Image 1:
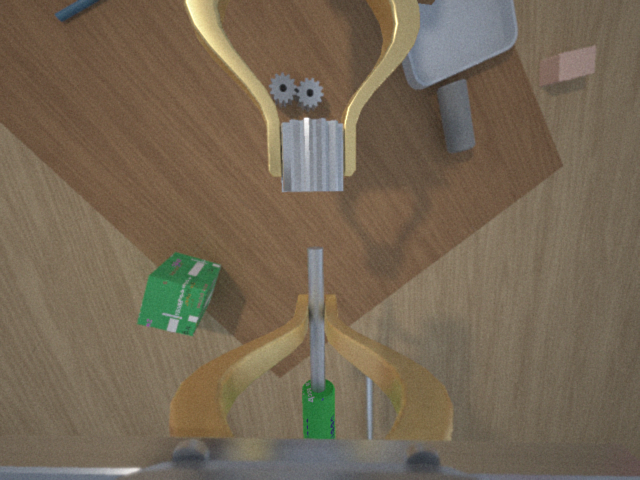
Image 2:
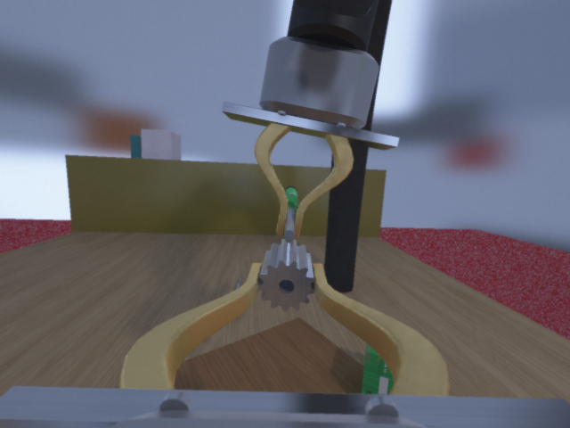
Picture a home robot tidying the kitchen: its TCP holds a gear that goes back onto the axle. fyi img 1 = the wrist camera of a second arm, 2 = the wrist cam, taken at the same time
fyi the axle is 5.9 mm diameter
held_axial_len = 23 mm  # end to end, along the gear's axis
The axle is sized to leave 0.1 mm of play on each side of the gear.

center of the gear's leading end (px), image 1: x=312, y=191
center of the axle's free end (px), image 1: x=315, y=248
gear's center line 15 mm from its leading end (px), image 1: x=312, y=149
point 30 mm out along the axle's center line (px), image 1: x=313, y=162
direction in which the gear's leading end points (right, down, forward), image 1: [0.01, 0.99, 0.16]
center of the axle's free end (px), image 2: x=289, y=235
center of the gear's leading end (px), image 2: x=287, y=260
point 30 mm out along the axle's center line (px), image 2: x=288, y=258
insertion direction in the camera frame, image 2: [0.03, -0.26, 0.96]
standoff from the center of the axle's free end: 20.4 mm
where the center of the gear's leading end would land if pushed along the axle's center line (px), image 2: x=288, y=244
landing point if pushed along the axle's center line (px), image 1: x=314, y=245
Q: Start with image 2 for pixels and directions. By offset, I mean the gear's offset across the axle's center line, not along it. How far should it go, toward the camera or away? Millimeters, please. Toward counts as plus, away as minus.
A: +5.6 mm
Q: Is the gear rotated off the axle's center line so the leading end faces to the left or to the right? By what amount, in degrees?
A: 0°
